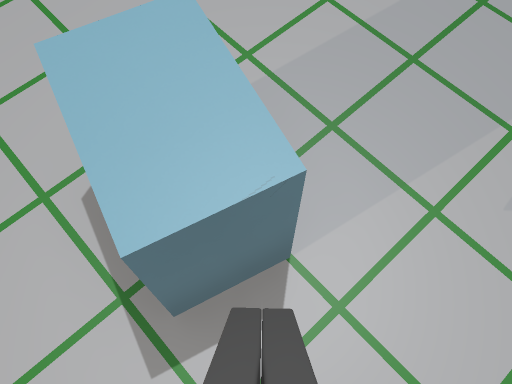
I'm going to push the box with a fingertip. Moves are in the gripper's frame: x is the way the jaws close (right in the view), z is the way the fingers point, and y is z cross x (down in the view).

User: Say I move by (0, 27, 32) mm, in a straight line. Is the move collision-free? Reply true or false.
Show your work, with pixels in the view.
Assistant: Path of the gripper's tip: (261, 339) to (261, 358)
Height above the table: 57 mm to 15 mm
Nothing is in the way.
Answer: true

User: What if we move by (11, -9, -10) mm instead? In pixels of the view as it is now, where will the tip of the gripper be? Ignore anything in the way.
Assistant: (310, 330)

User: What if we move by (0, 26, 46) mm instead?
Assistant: (261, 332)
